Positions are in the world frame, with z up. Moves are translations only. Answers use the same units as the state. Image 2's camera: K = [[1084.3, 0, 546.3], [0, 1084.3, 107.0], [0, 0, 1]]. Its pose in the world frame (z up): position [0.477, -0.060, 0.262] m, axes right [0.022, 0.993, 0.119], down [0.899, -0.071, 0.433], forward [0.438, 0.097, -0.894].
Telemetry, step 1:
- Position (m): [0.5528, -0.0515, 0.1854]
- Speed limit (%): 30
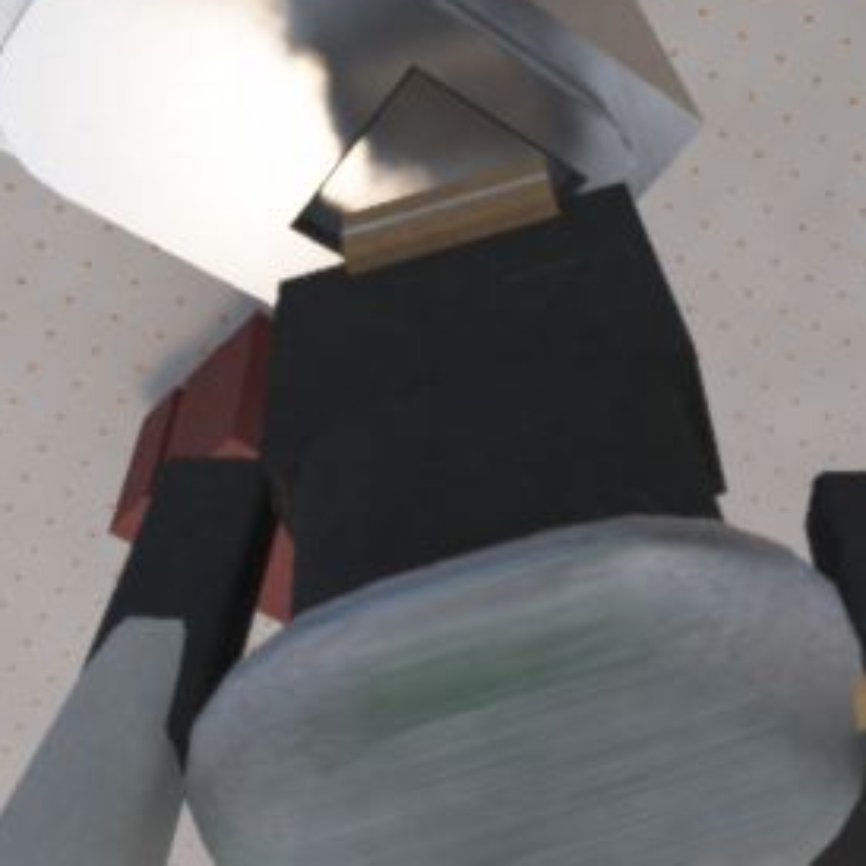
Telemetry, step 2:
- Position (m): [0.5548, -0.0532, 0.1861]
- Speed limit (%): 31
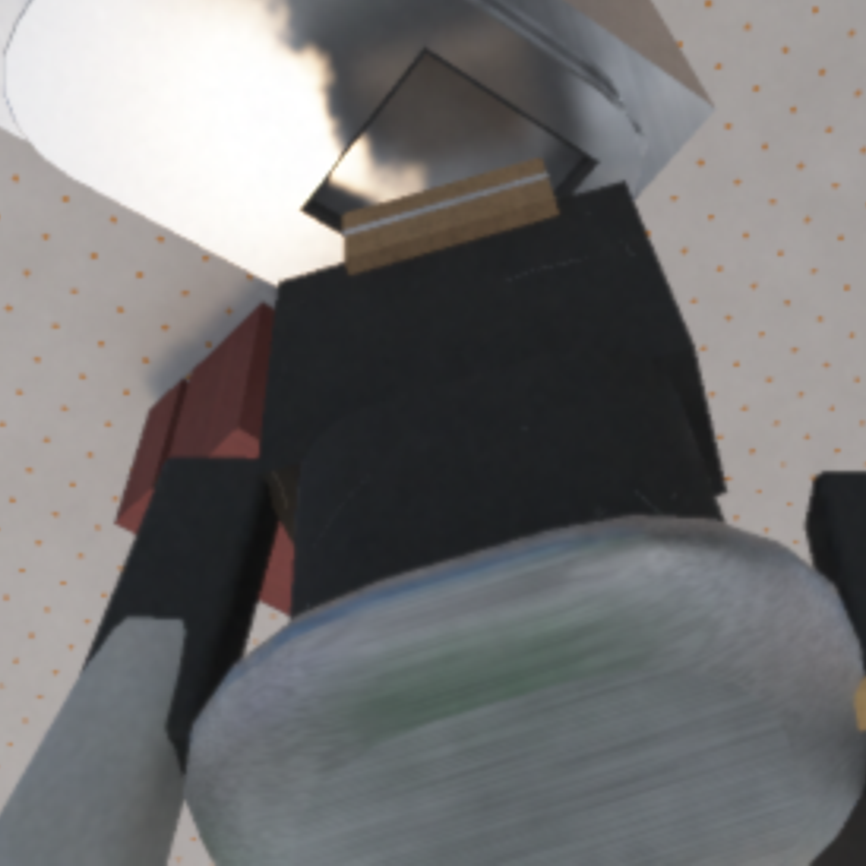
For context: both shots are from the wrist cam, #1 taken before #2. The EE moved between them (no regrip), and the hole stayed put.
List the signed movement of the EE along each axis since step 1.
[0.0020, -0.0017, 0.0007]

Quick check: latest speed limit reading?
31%

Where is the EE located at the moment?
[0.5548, -0.0532, 0.1861]

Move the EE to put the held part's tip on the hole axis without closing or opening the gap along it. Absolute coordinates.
[0.5532, -0.0549, 0.1861]

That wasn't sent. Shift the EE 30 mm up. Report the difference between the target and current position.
[0.0000, 0.0000, 0.0300]
